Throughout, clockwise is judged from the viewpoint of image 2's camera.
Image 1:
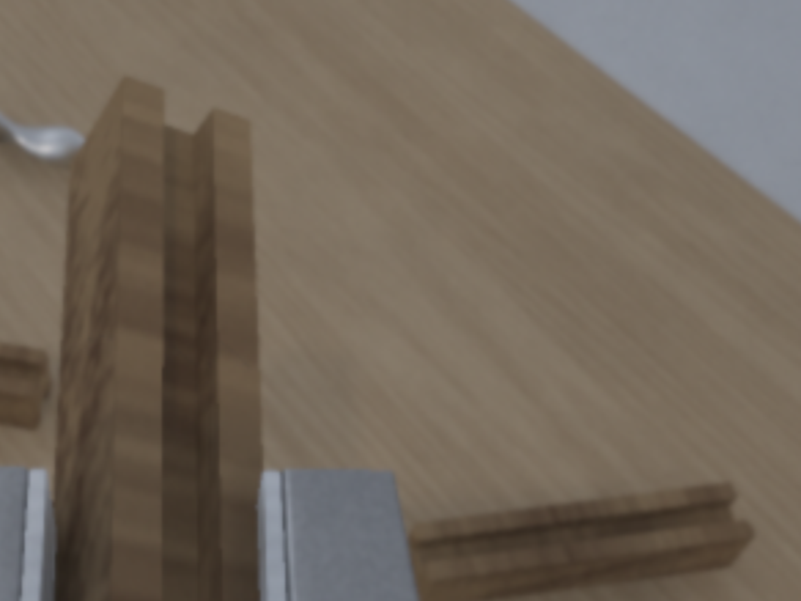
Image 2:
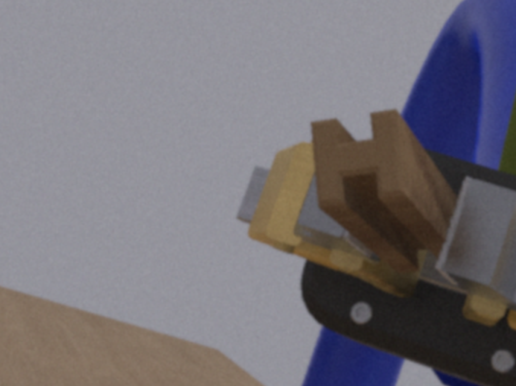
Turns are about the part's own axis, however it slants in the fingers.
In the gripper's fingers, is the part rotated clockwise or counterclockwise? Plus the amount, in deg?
counterclockwise, 25°

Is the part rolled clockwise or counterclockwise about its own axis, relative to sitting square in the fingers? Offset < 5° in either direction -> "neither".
counterclockwise

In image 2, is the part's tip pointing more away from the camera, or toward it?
toward
